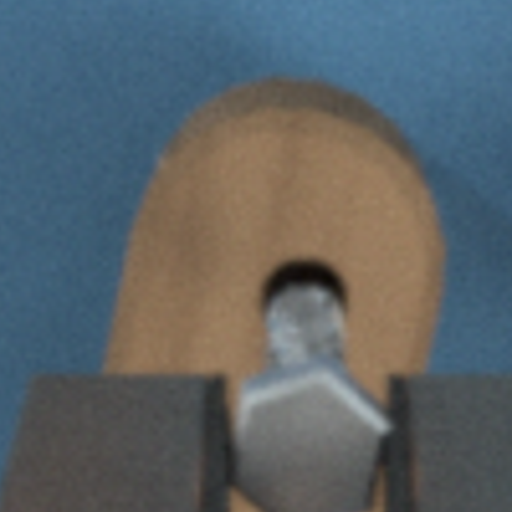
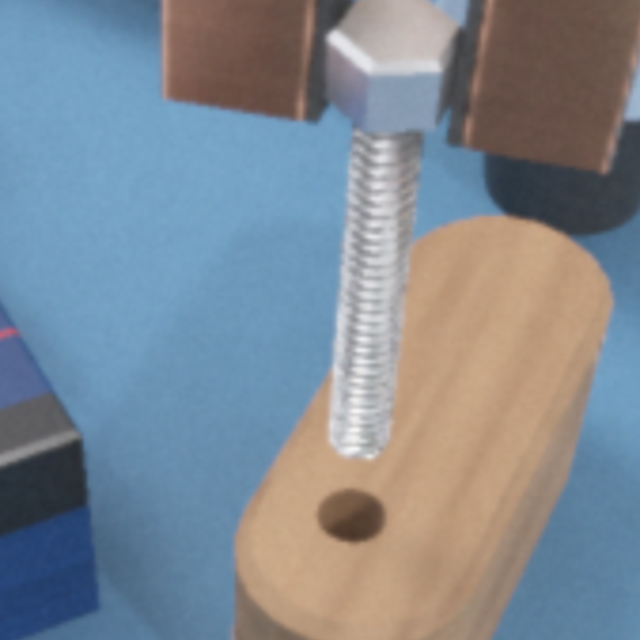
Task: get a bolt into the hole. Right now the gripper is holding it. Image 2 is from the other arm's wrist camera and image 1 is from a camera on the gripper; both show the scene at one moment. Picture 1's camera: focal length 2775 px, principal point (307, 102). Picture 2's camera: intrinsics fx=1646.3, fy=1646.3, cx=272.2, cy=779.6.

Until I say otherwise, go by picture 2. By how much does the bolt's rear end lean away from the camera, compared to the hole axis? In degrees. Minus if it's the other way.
0

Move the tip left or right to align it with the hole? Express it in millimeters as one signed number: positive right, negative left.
0

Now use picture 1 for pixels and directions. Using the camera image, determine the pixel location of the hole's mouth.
(304, 302)

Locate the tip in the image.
(304, 323)

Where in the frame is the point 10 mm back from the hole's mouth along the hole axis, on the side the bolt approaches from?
(303, 330)

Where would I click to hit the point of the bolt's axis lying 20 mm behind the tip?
(305, 388)

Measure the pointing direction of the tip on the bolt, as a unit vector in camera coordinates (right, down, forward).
[-0.01, -0.11, 0.99]

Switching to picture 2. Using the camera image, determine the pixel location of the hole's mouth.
(351, 515)

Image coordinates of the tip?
(358, 438)

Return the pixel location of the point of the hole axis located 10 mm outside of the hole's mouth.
(360, 433)

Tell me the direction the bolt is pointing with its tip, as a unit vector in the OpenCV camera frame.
[-0.02, 0.53, 0.85]

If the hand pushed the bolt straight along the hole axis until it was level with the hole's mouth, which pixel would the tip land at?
(350, 519)

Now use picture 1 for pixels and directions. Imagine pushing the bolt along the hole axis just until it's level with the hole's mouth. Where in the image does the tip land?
(304, 296)
